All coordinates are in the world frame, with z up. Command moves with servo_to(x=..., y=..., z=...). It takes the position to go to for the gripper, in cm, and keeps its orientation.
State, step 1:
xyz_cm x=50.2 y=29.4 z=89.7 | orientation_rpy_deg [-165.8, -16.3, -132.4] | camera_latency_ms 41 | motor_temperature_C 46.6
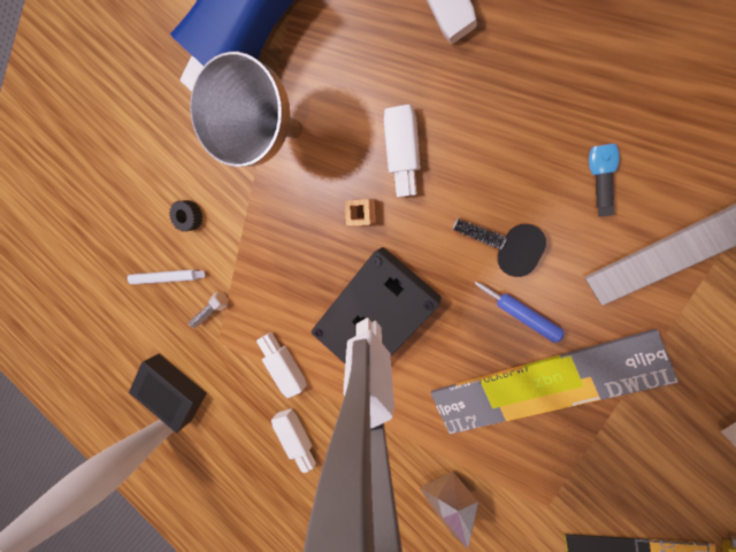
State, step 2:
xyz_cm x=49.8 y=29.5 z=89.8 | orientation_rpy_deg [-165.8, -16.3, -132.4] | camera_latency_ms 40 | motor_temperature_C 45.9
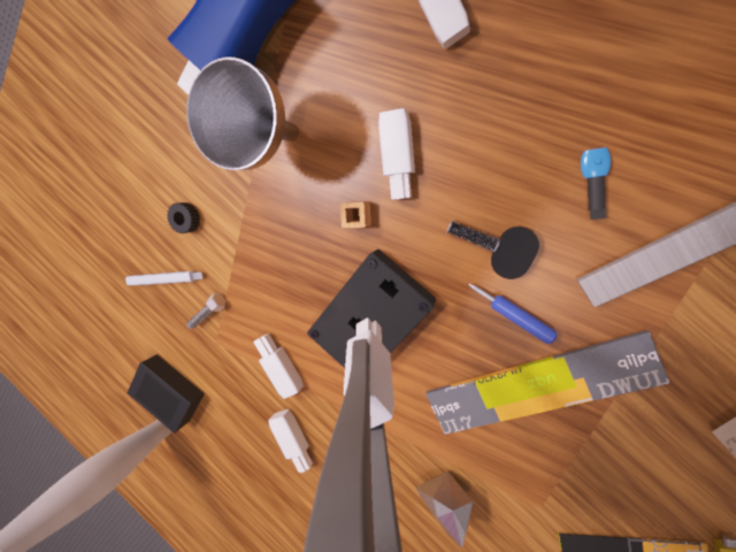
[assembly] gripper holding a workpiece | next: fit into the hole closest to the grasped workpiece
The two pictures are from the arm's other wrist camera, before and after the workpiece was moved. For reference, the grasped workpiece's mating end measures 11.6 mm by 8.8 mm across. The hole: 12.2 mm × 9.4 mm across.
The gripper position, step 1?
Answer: x=50.2 y=29.4 z=89.7

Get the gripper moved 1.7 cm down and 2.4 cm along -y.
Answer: servo_to(x=49.8, y=27.1, z=88.1)
